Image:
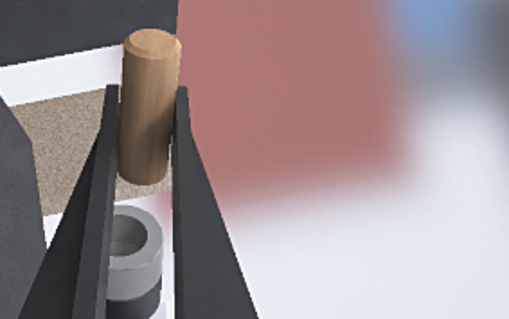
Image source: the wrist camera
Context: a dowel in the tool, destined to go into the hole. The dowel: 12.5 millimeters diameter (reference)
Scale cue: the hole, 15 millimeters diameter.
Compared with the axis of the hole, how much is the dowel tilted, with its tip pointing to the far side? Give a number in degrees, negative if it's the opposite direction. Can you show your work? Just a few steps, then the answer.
If it were straight, the dowel would be seen about 49° from end-on
It's seen about 50° from end-on
Its rear end leans 50 - 49 = 1° to the far side, so its tip points to the near side
Answer: -1
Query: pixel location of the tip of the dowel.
[141, 172]
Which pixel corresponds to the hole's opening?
[119, 235]
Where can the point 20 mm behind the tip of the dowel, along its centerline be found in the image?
[147, 104]
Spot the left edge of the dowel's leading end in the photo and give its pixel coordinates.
[120, 171]
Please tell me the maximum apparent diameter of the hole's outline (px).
56 px
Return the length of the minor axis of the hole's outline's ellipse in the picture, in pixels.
42 px
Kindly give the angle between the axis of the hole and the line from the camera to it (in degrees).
44°
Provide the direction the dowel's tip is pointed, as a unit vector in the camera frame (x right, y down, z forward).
[-0.07, 0.85, 0.53]
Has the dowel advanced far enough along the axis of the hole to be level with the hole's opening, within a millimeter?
No
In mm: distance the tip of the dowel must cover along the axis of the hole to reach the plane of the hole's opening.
23.1 mm
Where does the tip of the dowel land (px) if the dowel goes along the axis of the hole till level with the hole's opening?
[139, 239]
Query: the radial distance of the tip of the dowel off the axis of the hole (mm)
5.5 mm
